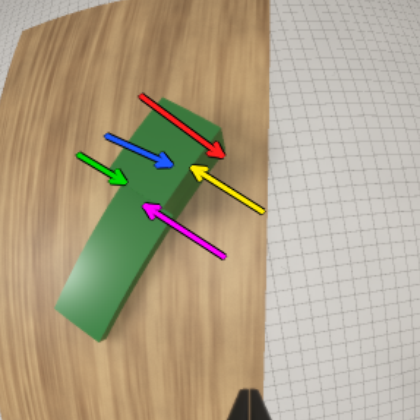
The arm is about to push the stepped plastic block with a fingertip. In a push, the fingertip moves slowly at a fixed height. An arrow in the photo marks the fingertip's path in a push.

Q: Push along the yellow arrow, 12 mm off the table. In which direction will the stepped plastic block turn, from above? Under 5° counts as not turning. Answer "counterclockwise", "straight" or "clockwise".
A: counterclockwise
